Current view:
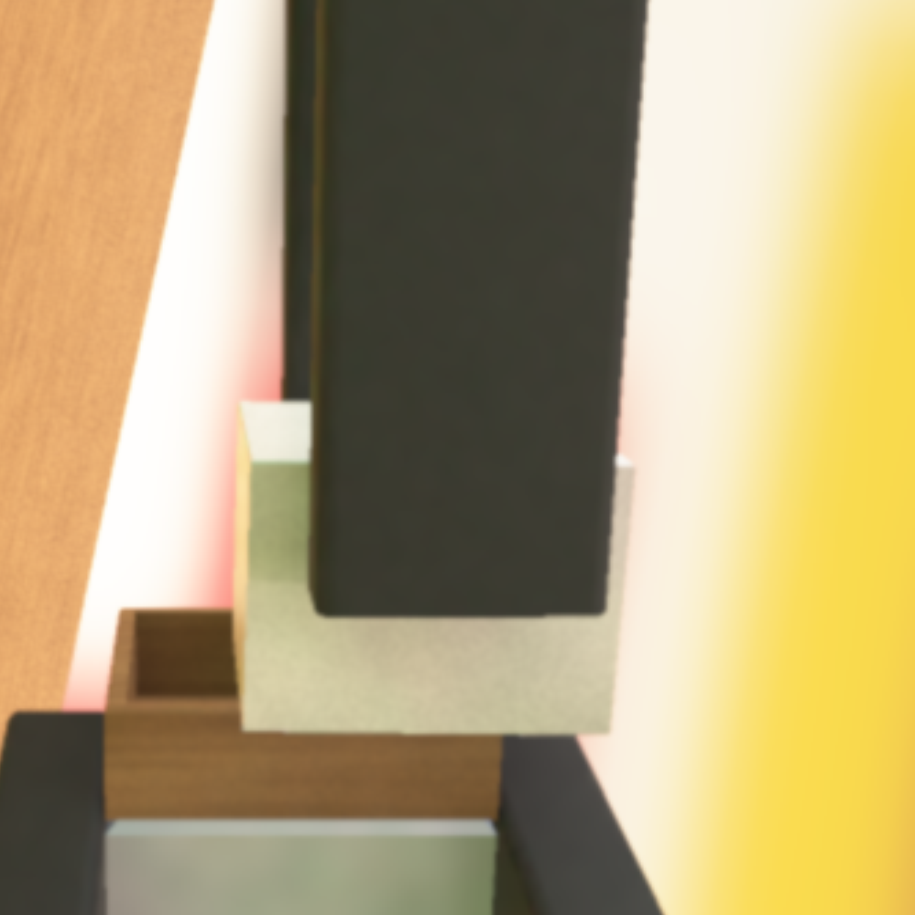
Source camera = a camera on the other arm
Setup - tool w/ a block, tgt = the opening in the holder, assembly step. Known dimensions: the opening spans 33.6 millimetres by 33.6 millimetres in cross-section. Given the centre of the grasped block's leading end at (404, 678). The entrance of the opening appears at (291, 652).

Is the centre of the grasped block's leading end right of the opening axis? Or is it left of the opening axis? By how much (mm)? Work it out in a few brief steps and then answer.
Leading end at (404, 678), opening at (291, 652)
Gap along the axis ≈ 0.5 mm
Pushed straight in, it lands at (404, 683)
Its miss has a component of 113.1 px right
Scale that way ≈ 9.89 px/mm
Offset = 113.1 / 9.89 = 11.4 mm
Final answer: right, 11.4 mm
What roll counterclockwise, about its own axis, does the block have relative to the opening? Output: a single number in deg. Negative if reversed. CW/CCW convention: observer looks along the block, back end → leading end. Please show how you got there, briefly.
Across its leading end, its midline runs from (237, 676) to (571, 680)
Matched to the opening, that would run from (237, 676) to (571, 680)
So it's rolled about 0°
Final answer: 0
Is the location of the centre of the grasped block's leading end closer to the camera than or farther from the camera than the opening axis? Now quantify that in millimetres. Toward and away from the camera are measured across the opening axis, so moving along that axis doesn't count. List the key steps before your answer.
Leading end at (404, 678), opening at (291, 652)
Gap along the axis ≈ 0.5 mm
Pushed straight in, it lands at (404, 683)
Its miss has a component of 27.1 px closer to the camera
Scale that way ≈ 2.83 px/mm
Offset = 27.1 / 2.83 = 9.6 mm
Final answer: closer, 9.6 mm
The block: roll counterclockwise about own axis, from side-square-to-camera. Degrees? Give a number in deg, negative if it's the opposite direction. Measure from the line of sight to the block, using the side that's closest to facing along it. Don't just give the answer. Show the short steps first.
Across its leading end, its midline runs from (237, 676) to (571, 680)
Square to the camera, that would run from (238, 669) to (574, 687)
So it's rolled about 8° counterclockwise
Final answer: 8
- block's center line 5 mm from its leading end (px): (407, 629)
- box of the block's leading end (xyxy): [232, 629, 610, 736]
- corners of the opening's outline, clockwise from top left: (135, 611), (430, 611), (479, 702), (125, 702)
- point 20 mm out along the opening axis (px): (295, 462)
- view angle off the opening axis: 74°
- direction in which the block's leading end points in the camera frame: [-0.01, 0.95, 0.31]
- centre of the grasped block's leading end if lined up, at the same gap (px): (291, 648)
